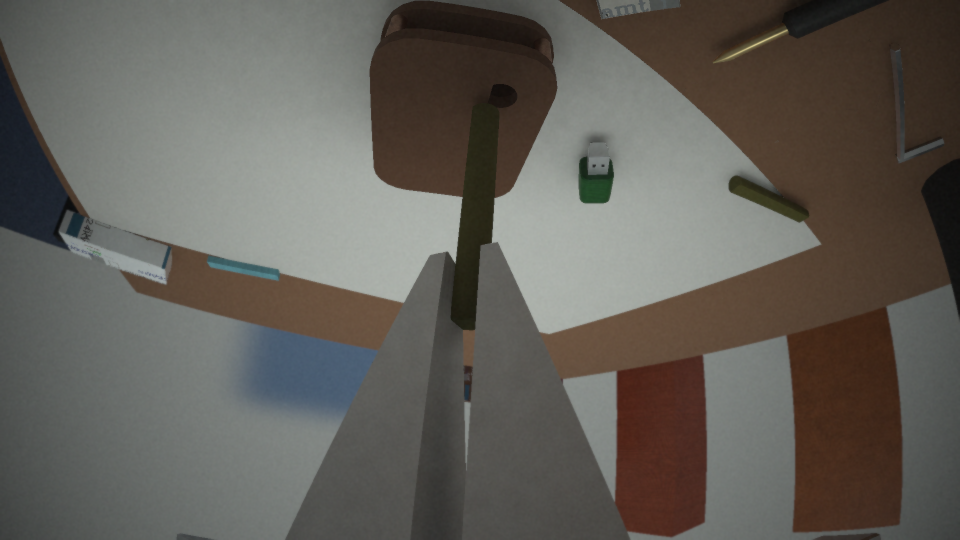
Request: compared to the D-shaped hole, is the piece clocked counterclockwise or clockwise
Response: counterclockwise
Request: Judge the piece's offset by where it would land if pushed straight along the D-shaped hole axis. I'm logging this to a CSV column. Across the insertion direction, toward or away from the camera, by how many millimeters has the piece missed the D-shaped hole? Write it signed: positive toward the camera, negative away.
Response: -5.2
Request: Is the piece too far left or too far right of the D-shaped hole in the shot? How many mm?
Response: Left, 4.3 mm
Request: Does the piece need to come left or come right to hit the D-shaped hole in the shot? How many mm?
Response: Right, 4.3 mm
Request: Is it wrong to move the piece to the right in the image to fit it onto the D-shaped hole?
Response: No
